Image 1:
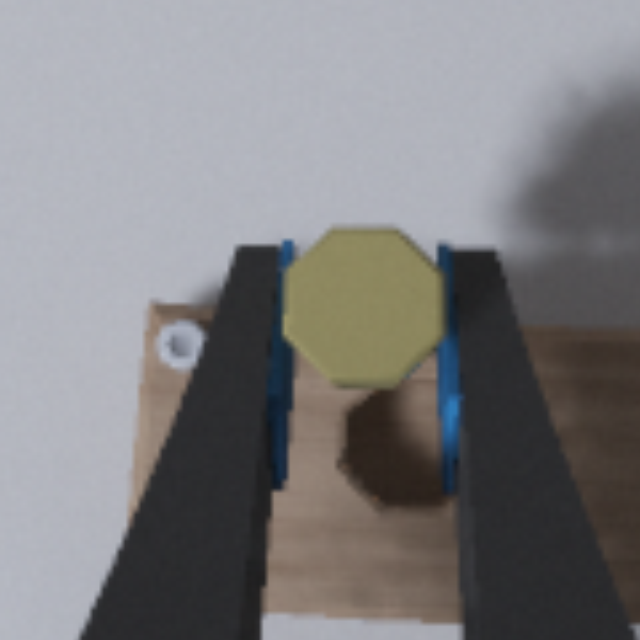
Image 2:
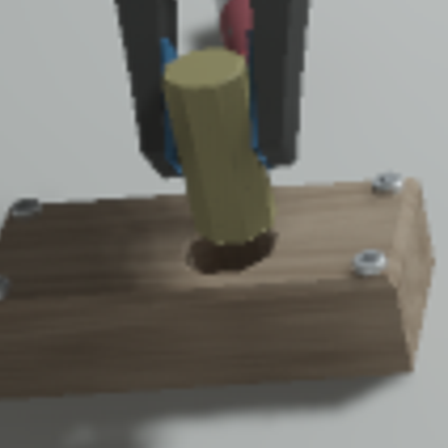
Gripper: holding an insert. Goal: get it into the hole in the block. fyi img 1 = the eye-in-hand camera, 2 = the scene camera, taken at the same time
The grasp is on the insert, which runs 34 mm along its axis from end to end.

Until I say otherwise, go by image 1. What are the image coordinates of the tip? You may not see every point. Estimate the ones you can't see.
(367, 328)
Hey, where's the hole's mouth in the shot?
(414, 443)
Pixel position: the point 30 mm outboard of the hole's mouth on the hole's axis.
(422, 449)
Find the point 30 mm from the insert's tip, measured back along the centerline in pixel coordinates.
(365, 307)
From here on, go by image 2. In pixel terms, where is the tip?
(237, 223)
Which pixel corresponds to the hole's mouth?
(228, 247)
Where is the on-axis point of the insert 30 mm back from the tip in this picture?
(207, 86)
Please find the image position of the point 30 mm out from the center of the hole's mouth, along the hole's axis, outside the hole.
(199, 115)
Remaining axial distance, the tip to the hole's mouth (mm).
13.6 mm
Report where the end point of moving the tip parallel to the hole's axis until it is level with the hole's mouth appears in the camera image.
(250, 283)
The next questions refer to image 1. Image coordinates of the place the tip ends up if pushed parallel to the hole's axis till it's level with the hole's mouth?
(367, 335)
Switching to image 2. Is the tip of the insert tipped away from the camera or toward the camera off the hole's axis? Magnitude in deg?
0 degrees
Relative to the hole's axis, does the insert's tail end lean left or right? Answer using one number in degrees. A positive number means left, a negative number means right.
0
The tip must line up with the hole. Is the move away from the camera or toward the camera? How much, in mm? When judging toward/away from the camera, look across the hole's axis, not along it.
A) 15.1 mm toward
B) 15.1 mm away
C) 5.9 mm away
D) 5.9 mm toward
B
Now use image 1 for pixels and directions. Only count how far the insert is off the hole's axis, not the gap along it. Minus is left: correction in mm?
5.8 mm
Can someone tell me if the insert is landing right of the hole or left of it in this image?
It's landing left of it.
